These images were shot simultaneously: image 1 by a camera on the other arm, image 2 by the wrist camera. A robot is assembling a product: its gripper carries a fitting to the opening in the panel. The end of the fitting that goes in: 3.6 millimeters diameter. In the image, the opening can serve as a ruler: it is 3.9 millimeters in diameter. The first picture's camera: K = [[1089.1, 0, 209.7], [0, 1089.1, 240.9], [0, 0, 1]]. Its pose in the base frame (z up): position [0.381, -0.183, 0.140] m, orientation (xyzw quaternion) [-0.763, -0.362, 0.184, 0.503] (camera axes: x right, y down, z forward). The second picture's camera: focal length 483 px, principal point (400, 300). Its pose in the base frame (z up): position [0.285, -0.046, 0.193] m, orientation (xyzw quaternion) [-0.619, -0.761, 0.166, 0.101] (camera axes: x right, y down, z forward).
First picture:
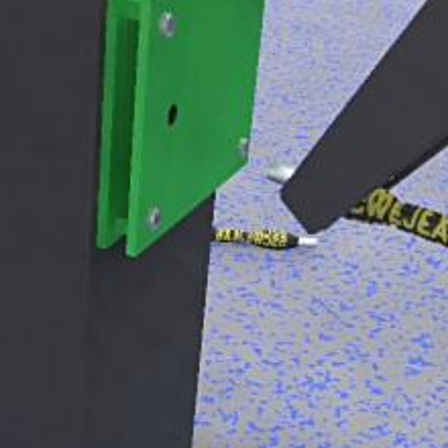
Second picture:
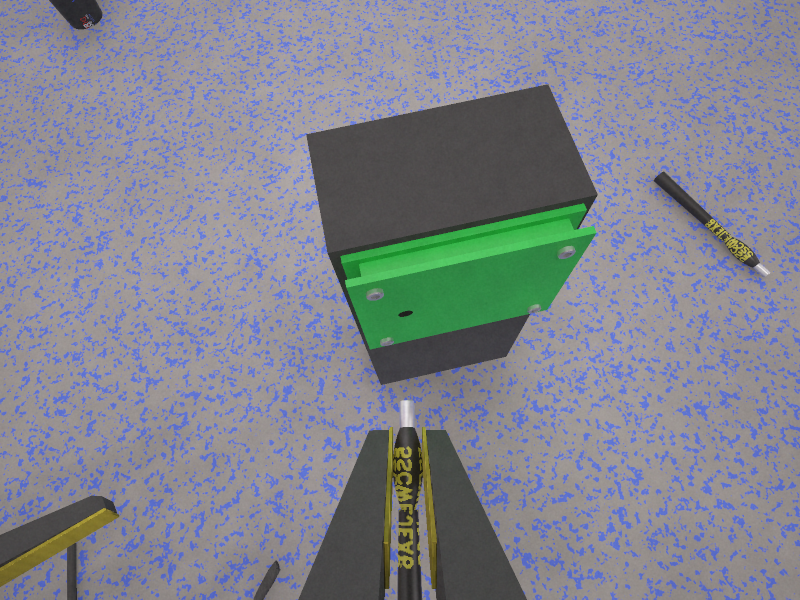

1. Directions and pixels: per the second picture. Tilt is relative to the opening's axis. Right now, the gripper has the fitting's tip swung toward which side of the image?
Right

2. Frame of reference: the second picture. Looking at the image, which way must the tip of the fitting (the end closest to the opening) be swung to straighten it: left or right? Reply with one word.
left

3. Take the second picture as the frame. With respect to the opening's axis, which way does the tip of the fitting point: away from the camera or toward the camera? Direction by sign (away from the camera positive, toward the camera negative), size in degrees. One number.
-0.9

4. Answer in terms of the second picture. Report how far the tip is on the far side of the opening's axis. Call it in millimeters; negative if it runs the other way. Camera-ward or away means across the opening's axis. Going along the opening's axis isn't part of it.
4

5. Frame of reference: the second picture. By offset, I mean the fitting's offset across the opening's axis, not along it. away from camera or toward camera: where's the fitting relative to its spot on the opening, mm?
away from camera, 4 mm

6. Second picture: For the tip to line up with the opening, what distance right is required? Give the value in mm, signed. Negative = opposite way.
5

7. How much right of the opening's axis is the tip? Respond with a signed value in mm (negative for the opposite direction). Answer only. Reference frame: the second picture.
-5
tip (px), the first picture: (272, 170)
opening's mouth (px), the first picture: (172, 115)
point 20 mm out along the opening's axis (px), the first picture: (277, 138)
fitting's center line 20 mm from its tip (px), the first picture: (376, 206)
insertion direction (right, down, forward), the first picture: [-0.92, -0.24, 0.32]
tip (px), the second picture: (406, 401)
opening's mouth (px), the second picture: (405, 313)
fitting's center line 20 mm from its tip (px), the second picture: (408, 488)
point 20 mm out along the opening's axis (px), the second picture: (423, 389)
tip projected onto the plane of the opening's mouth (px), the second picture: (389, 322)
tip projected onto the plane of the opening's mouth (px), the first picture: (159, 143)

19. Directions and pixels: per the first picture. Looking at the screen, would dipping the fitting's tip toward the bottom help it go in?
Yes

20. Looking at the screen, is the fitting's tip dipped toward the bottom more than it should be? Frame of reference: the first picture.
No

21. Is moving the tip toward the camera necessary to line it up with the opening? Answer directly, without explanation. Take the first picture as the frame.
no

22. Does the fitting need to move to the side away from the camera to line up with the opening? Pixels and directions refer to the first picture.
Yes
